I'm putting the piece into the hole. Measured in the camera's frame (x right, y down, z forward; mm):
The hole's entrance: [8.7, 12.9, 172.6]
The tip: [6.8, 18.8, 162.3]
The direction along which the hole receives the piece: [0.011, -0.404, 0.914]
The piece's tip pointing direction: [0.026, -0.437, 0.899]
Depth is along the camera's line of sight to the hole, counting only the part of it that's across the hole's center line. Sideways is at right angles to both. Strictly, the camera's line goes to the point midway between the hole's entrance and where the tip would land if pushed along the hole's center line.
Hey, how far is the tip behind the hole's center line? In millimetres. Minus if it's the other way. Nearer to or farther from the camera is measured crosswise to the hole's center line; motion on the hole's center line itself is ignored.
1.1
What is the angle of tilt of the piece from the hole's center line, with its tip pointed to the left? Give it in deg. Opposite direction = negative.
-1.0
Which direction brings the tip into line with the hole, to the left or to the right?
right
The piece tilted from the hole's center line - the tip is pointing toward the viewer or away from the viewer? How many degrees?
toward, 2.0°
